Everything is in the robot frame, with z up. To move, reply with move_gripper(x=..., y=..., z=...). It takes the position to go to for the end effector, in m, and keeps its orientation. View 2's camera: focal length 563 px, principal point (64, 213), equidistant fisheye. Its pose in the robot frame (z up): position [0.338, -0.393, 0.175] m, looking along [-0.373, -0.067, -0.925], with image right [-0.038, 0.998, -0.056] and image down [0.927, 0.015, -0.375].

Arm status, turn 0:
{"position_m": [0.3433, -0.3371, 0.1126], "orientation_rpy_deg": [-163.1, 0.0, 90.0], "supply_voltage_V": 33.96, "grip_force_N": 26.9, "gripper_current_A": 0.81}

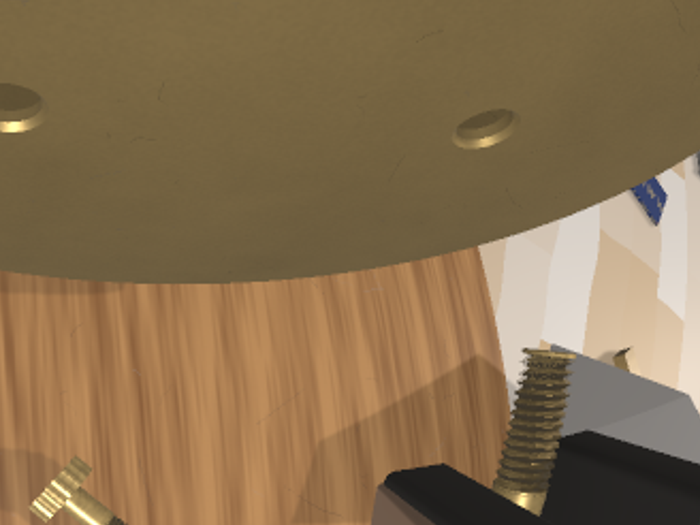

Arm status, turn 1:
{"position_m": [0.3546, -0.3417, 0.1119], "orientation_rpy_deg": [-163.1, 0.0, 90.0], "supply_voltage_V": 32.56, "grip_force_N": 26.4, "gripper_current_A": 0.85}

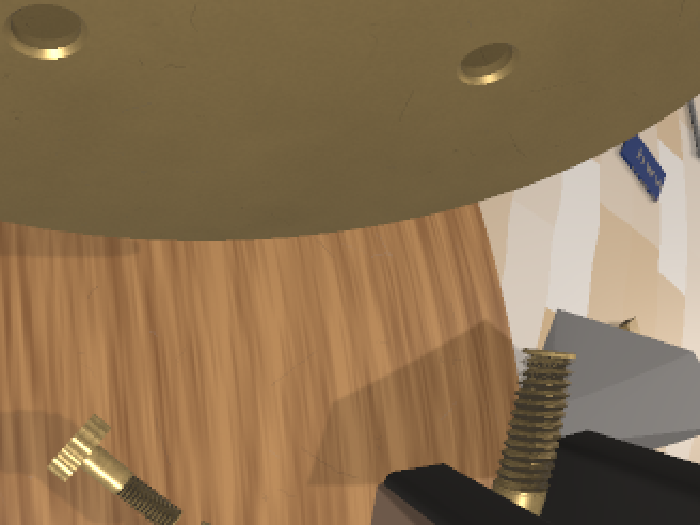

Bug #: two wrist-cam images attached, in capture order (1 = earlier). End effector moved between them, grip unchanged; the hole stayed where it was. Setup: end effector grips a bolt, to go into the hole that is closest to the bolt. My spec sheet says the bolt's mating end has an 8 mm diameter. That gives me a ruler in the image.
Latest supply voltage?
32.56 V
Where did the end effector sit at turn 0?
[0.3433, -0.3371, 0.1126]
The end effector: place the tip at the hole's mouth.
move_gripper(x=0.3118, y=-0.3387, z=0.1108)
